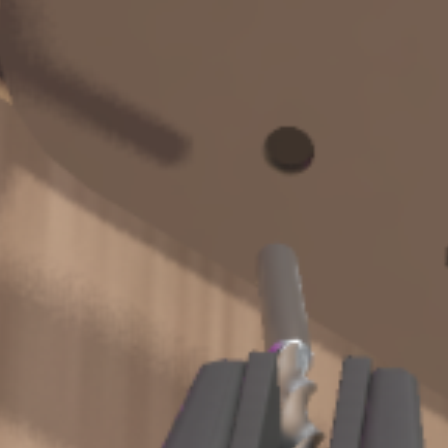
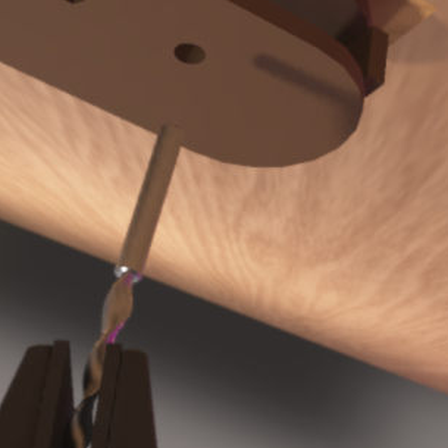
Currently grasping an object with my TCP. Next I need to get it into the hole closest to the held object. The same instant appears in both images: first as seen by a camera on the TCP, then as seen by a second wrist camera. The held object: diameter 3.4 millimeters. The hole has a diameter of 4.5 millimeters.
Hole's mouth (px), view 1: (288, 151)
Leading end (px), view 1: (276, 261)
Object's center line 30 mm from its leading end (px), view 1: (295, 406)
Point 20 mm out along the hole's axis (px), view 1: (275, 223)
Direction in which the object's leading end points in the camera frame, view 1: [-0.12, -0.38, 0.92]
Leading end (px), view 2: (172, 130)
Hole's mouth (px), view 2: (189, 53)
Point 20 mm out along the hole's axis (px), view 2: (167, 174)
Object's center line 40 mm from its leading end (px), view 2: (86, 409)
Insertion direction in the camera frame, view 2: [0.15, -0.90, 0.42]
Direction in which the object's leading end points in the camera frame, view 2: [0.25, -0.88, 0.40]
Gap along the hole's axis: 16 mm
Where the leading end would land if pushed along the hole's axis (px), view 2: (190, 32)
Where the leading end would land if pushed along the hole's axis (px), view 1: (286, 200)
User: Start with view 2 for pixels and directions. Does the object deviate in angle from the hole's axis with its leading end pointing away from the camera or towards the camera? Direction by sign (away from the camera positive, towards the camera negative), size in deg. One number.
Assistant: -1
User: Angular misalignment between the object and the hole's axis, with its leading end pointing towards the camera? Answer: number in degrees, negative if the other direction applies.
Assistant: +1
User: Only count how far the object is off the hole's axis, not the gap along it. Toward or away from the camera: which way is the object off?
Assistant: Toward the camera
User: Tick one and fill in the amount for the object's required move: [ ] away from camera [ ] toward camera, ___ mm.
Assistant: Away from camera, 5 mm
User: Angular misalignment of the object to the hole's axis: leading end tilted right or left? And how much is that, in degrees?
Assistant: Right, 6°
